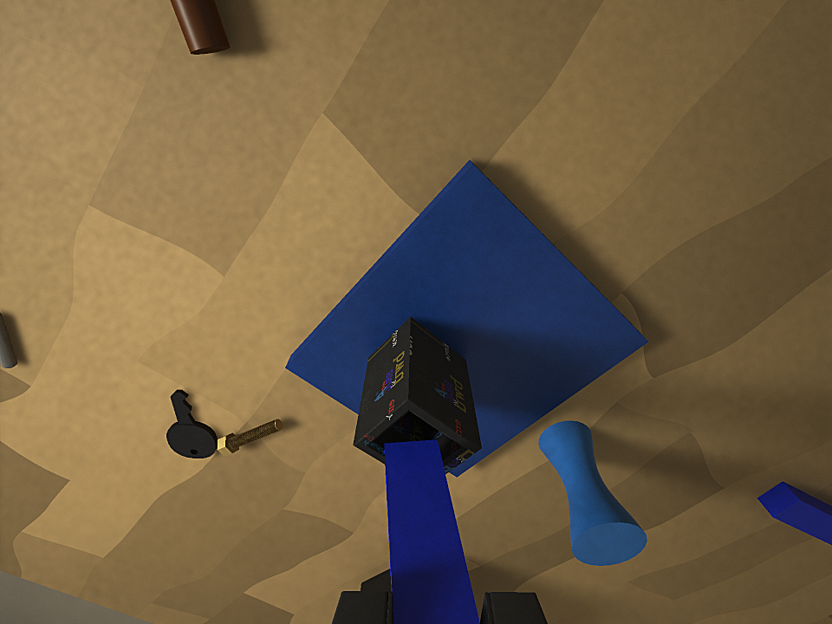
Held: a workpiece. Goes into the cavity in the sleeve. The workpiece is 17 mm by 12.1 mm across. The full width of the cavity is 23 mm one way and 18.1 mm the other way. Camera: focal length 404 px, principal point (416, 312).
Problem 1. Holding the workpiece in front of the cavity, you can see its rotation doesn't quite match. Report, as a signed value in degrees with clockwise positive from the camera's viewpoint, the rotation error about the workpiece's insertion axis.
-41.6 degrees
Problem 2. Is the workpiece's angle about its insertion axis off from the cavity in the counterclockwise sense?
Yes.
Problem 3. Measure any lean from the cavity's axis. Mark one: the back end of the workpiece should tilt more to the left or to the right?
left
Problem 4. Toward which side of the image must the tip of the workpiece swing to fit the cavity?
Right
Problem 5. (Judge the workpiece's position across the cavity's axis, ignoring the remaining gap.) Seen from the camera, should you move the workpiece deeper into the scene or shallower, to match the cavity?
Shallower
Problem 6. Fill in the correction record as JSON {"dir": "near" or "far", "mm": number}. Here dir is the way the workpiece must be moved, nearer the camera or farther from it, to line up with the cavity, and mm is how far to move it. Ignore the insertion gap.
{"dir": "near", "mm": 1.9}
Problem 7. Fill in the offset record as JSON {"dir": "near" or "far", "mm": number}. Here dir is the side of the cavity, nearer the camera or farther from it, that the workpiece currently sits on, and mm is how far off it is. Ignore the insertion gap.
{"dir": "far", "mm": 1.9}
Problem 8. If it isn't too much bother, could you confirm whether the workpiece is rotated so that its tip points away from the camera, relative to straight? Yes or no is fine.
Yes
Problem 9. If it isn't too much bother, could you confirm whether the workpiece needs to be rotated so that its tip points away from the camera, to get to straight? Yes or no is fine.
No
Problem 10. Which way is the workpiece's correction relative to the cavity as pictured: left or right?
Right
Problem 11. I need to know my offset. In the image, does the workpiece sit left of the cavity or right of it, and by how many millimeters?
Left of it, 2.1 mm
